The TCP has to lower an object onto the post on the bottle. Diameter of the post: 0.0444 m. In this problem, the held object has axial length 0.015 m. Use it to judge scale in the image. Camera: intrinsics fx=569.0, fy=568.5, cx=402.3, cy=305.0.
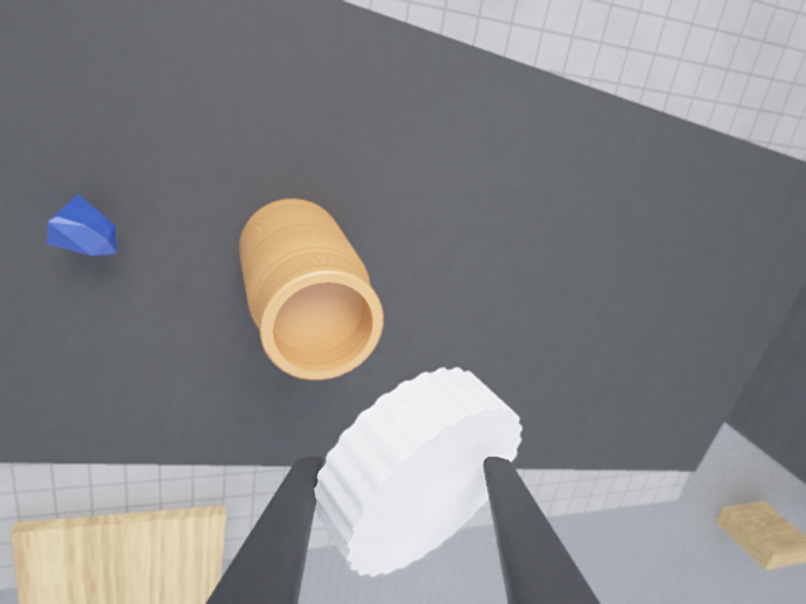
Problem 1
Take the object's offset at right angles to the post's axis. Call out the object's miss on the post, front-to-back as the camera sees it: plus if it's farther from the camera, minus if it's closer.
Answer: -2.8 mm
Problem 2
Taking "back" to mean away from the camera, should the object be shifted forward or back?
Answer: back
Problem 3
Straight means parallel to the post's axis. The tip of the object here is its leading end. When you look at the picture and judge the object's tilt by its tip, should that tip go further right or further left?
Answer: The tip should go further right.
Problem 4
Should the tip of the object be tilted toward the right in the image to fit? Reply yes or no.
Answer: yes
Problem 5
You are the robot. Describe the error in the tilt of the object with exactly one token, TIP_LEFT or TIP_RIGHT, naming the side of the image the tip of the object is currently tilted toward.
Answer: TIP_LEFT
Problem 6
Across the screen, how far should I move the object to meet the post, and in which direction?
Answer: 6.8 mm to the left
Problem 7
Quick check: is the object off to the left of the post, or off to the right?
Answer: It's off to the right.
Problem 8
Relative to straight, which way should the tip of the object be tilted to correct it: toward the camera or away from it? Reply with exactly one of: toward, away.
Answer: away
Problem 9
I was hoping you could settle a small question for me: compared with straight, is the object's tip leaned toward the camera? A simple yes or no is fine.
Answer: Yes
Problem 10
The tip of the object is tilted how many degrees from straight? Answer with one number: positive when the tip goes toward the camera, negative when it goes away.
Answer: +17°
